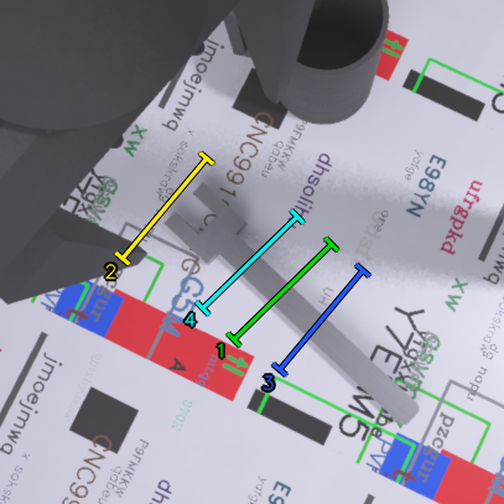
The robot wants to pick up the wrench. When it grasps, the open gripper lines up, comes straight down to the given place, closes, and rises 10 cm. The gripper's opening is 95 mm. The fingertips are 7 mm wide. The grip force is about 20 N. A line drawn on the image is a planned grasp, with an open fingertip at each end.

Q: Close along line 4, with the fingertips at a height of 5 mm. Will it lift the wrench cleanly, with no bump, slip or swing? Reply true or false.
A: true
